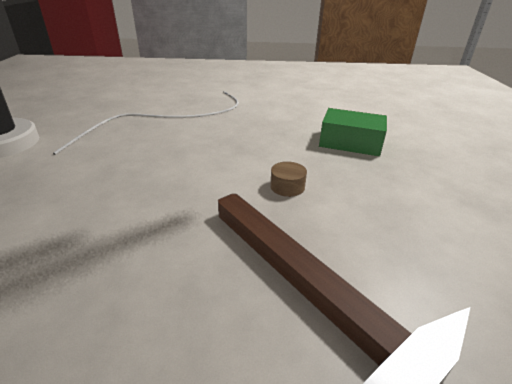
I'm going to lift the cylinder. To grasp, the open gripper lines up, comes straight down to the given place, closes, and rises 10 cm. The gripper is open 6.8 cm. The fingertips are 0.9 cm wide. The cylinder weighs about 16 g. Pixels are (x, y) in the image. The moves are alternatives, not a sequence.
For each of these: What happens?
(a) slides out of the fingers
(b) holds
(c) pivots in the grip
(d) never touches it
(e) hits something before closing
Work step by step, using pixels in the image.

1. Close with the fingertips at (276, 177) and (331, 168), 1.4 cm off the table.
Way in: a finger hits the cylinder at (278, 174).
Answer: e

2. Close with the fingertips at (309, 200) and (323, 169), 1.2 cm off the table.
Way in: clear.
Between the pads: nothing. They close 0.8 cm to the side of it.
Answer: d

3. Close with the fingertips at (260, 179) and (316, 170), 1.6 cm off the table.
Way in: clear.
The fingers overlap it by 0.6 cm from their tips.
Width at the pads: 3.8 cm
Once gripped, the pads press on it head-on.
Weight: about 16 g
Center of mass: (288, 178), 0.0 cm horizontally from the middle of where it's gripped
The pads can hold that.
Answer: b
